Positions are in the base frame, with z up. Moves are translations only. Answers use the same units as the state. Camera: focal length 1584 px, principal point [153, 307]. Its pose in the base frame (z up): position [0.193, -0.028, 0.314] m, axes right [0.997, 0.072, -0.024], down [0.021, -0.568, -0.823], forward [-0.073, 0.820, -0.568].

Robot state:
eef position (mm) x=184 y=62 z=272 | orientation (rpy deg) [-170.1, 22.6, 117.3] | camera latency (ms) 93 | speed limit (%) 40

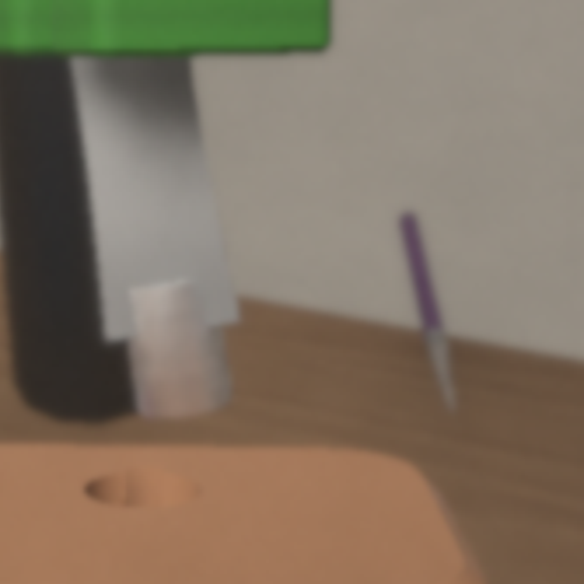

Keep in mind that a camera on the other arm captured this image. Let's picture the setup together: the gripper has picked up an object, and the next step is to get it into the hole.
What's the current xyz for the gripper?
x=184 y=62 z=272
